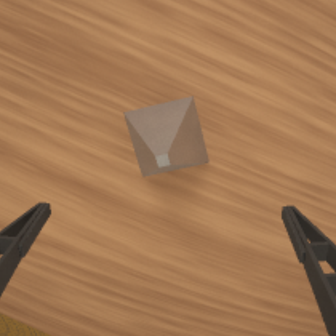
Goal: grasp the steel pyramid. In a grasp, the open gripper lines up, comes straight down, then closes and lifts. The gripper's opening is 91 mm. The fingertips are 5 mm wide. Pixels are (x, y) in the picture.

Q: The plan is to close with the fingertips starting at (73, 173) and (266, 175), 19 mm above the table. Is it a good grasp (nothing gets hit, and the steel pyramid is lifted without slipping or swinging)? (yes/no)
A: no
